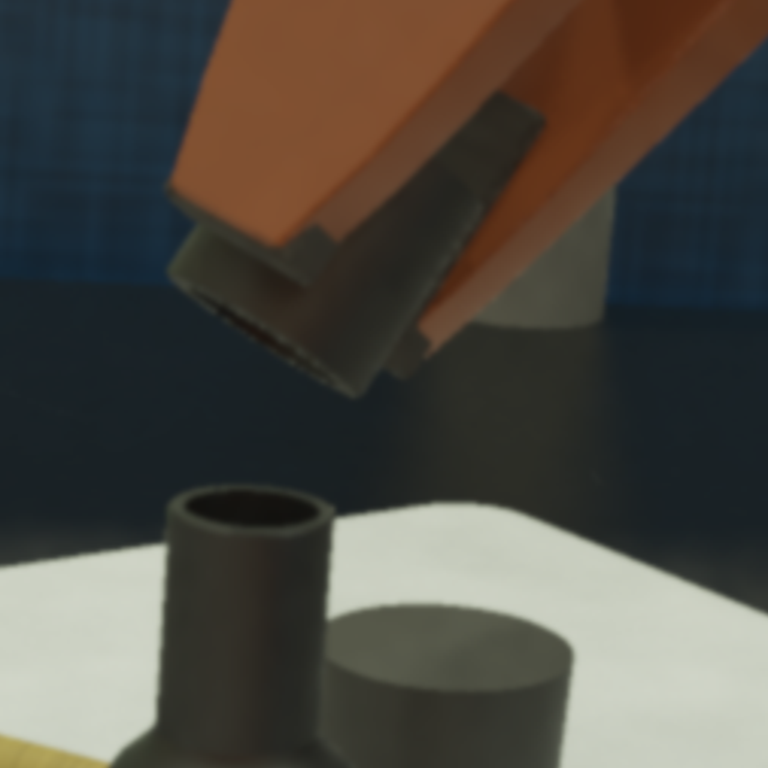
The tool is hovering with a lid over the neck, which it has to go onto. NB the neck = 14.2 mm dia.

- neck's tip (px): (252, 508)
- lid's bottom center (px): (262, 336)
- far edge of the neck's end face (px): (253, 485)
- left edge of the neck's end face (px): (168, 503)
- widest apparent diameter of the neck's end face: 167 px
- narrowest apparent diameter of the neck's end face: 47 px
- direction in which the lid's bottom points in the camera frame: [-0.53, 0.83, -0.18]
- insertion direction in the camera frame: [-0.09, 0.99, 0.15]
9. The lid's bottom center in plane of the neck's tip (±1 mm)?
no
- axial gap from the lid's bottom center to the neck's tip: 15.1 mm
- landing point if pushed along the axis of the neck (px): (250, 511)
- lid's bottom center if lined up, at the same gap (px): (264, 333)
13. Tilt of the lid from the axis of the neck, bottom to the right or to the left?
left
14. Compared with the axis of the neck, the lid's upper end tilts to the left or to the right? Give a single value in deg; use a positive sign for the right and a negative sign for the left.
29
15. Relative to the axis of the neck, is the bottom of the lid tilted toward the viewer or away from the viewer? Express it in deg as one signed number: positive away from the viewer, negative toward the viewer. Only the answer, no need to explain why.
-17
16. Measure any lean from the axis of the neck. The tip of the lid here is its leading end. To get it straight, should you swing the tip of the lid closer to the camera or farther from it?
farther
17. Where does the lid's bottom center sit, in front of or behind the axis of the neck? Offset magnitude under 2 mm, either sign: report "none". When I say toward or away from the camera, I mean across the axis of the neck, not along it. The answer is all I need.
none
